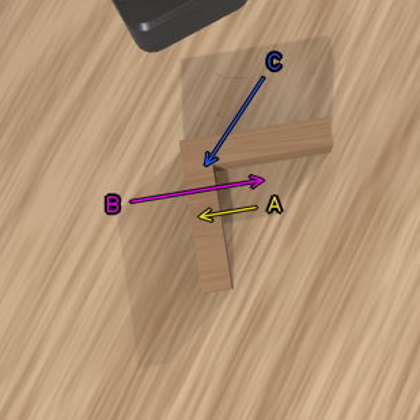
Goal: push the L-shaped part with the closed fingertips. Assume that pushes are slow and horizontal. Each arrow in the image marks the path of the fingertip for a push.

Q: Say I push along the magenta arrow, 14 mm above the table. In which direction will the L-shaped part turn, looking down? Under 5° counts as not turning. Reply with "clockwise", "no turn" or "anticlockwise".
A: no turn
